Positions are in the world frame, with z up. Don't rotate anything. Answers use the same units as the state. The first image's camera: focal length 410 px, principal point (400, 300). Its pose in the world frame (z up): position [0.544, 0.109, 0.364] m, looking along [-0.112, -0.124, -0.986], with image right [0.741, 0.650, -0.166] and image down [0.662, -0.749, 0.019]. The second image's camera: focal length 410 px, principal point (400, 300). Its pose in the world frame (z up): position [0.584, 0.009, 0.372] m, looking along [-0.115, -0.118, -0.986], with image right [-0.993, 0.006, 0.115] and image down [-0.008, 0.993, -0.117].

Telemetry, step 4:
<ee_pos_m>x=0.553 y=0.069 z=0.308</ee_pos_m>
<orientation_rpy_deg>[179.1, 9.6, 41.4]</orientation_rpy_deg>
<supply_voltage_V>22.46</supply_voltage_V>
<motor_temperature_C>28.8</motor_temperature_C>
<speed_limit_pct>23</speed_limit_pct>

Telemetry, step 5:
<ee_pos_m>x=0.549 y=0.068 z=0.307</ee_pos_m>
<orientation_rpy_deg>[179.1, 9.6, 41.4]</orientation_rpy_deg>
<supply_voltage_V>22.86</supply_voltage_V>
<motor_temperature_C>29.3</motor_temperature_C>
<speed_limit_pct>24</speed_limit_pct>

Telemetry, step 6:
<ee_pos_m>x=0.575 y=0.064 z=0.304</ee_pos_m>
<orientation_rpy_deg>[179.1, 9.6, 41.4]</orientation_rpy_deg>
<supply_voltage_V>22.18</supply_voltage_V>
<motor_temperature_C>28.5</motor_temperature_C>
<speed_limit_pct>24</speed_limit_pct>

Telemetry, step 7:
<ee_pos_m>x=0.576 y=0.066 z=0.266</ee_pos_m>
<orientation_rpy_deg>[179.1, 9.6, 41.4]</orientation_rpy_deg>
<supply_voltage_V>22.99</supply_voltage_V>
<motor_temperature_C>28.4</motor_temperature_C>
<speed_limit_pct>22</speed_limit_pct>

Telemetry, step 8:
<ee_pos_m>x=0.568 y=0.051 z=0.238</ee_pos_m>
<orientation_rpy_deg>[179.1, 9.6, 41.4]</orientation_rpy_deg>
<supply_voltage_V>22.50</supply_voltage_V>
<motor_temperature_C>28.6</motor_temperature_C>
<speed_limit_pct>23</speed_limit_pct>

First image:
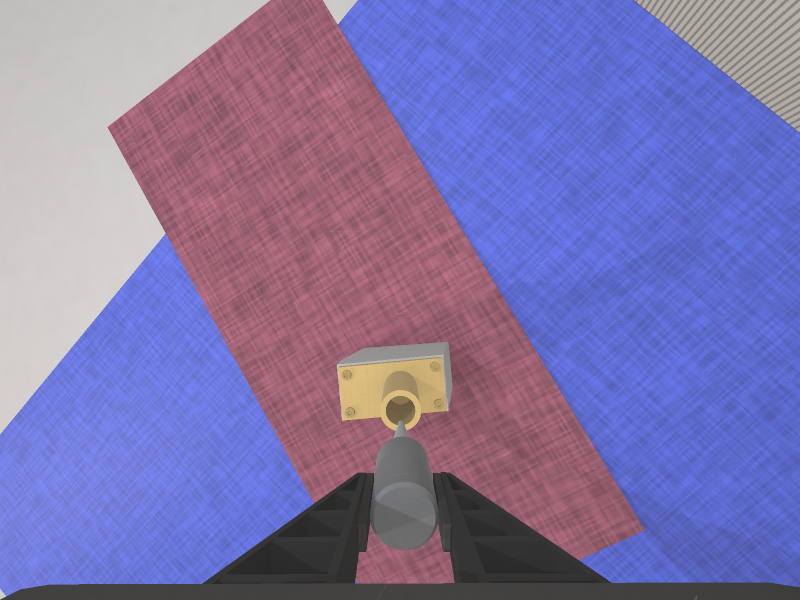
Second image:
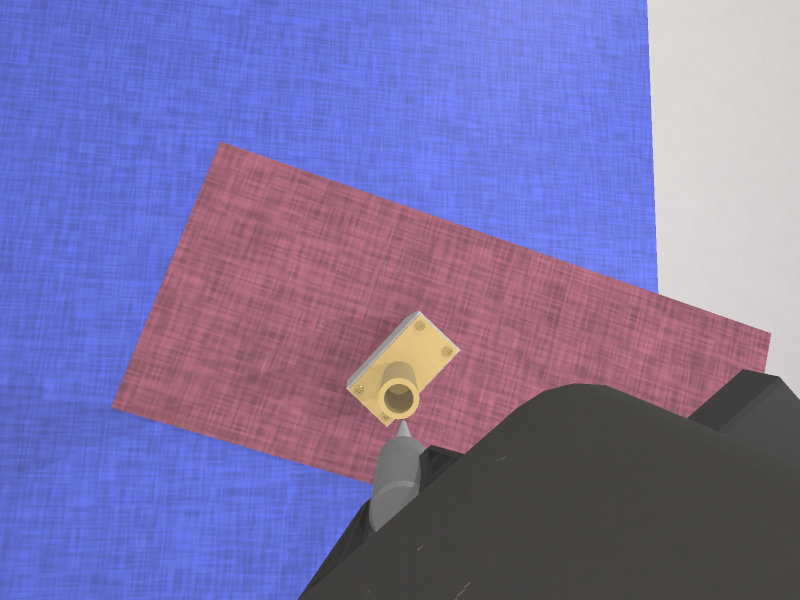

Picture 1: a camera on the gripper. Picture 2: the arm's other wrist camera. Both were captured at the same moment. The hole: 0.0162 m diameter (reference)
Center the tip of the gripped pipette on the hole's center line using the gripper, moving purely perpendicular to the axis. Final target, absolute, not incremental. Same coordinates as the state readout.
x=0.570 y=0.048 z=0.238

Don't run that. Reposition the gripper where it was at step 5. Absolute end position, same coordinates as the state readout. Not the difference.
x=0.549 y=0.068 z=0.307

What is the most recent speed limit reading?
23%
